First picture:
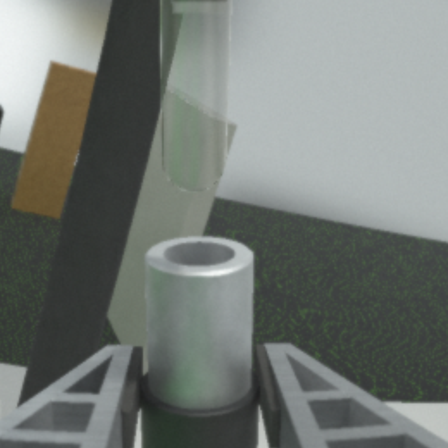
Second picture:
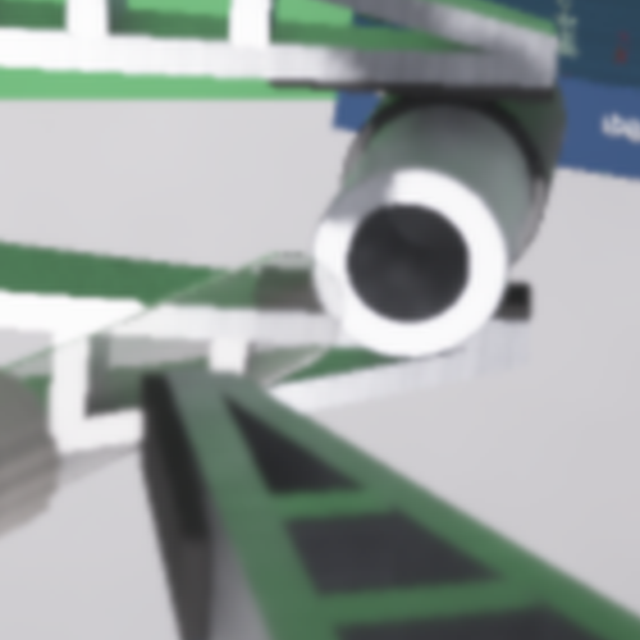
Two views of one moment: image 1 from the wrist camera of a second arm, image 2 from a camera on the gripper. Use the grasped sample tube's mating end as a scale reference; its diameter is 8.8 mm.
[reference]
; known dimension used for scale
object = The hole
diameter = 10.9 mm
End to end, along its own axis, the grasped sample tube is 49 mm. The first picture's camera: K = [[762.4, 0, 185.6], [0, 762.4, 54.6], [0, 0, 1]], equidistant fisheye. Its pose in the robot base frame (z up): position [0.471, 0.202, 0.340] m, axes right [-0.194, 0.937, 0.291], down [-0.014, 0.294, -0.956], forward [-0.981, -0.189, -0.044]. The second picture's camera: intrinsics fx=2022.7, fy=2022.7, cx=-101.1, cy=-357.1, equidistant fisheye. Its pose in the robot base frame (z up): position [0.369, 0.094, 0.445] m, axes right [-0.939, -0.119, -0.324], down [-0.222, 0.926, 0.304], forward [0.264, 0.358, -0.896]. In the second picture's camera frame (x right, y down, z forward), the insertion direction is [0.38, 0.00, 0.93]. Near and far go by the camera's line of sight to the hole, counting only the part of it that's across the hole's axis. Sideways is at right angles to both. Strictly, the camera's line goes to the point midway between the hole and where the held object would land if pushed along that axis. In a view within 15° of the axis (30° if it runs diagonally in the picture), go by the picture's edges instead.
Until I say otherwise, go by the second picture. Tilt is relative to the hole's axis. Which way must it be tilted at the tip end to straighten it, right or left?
left

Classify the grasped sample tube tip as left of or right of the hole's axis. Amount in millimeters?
5.2 mm left

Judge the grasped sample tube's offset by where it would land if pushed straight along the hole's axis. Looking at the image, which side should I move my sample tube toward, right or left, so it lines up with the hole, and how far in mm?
Right, 5.2 mm

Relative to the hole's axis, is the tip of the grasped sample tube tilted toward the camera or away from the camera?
Toward

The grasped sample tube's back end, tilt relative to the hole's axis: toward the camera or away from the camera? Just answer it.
Away
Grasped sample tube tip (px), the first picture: x=193, y=185
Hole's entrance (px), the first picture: x=199, y=253
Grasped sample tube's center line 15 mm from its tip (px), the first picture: x=194, y=92
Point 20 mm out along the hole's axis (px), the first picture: x=198, y=123
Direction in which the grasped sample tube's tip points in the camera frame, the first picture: [-0.01, 0.89, 0.45]
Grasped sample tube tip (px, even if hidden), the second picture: x=317, y=293
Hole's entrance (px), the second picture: x=408, y=264
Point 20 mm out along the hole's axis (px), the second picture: x=368, y=345
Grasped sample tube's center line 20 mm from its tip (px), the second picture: x=163, y=367
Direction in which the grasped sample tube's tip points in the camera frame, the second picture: [0.69, -0.01, 0.73]
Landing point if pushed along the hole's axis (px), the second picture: x=345, y=248
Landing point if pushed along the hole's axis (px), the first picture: x=194, y=266
